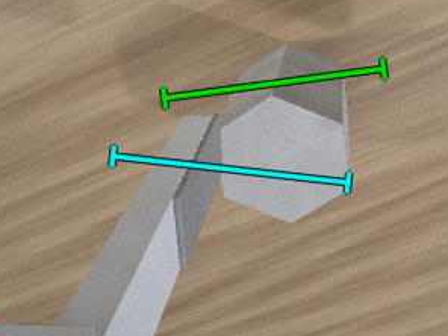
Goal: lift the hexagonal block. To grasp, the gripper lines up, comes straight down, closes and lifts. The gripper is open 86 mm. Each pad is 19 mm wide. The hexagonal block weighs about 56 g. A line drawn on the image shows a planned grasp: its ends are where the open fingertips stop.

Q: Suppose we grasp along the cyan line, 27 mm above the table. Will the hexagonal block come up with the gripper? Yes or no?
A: No
